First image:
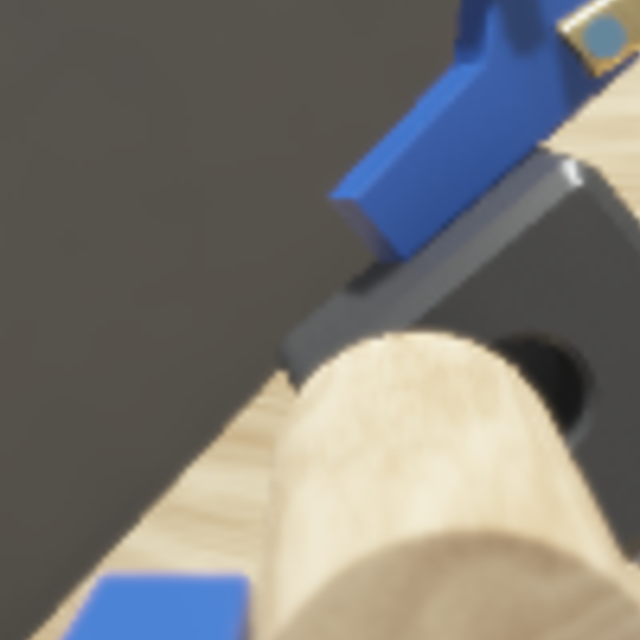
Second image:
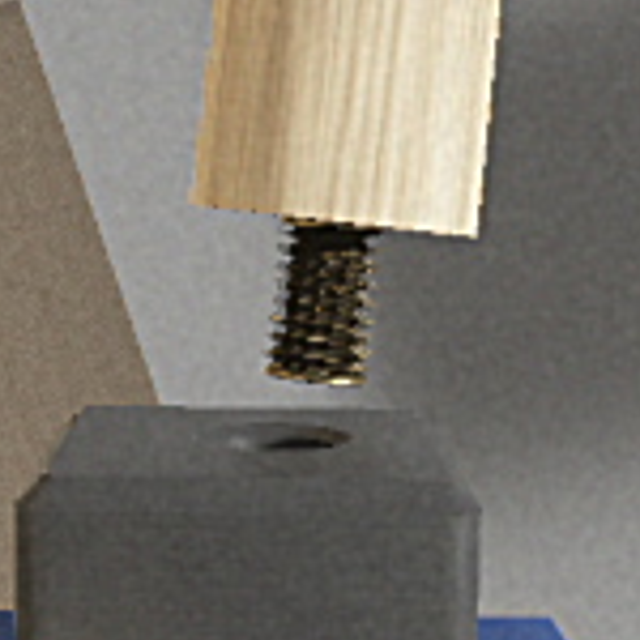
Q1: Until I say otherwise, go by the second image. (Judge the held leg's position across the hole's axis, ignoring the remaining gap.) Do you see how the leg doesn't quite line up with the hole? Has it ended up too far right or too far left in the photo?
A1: It's ended up too far right.
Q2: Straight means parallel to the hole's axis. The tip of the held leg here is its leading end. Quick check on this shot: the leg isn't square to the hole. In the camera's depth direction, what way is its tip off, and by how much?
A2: Toward the camera, 3°
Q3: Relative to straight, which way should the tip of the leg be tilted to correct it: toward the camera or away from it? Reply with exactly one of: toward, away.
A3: away
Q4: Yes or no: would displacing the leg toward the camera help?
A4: Yes
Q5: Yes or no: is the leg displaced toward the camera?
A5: No
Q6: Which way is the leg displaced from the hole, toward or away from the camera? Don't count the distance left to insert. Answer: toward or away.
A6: away
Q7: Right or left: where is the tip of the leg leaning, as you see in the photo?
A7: left
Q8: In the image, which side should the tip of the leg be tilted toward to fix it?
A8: Right
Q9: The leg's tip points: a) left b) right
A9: a
